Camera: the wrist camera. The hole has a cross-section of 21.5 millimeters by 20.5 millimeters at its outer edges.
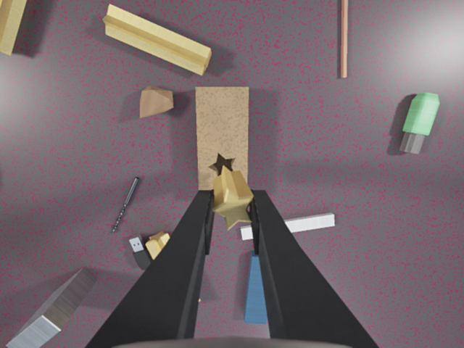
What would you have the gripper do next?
Tilt the gripped part's rear end 2° left and 5° toward the bottom of the picture, pivoting on its tip. Move the gripped part 3 mm left and 4 mm toward the top of the picture. Then guide it straight in.
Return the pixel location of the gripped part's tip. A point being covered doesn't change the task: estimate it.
(227, 178)
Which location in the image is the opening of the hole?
(223, 166)
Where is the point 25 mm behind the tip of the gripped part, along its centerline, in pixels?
(229, 186)
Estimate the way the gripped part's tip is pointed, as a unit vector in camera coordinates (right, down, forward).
[-0.05, -0.17, 0.98]
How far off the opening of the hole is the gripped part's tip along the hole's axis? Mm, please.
Unclear from nearly end-on: roughly 13 to 34 mm. A side view would settle it.
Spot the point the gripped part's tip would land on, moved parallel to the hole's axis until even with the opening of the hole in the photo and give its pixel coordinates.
(227, 172)
